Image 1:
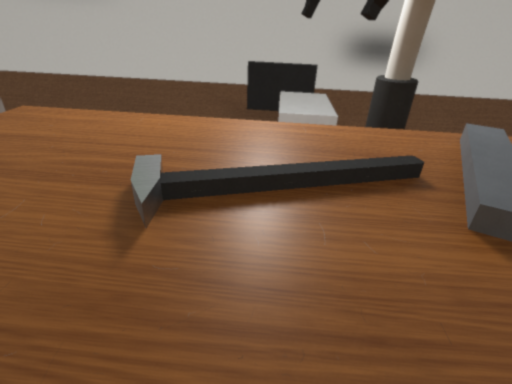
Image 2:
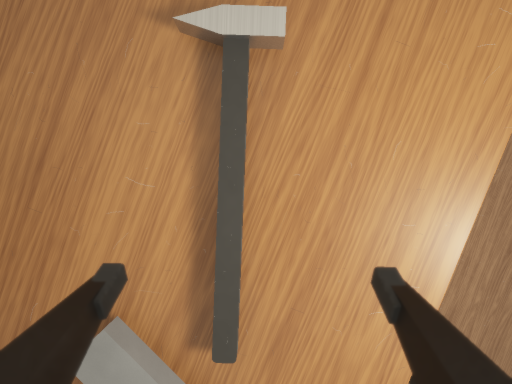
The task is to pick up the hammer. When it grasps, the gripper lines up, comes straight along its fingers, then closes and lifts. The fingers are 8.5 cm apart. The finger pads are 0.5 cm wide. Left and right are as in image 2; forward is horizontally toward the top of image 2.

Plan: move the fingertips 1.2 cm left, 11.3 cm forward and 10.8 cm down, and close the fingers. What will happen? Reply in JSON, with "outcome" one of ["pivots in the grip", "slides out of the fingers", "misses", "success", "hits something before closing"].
{"outcome": "misses"}

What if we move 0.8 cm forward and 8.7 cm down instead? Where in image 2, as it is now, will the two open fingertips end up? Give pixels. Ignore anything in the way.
(187, 218) and (320, 220)

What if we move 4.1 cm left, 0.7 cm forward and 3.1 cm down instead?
(68, 235) and (255, 237)

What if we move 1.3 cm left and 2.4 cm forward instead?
(87, 202) and (334, 205)

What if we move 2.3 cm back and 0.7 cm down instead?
(135, 326) and (364, 329)
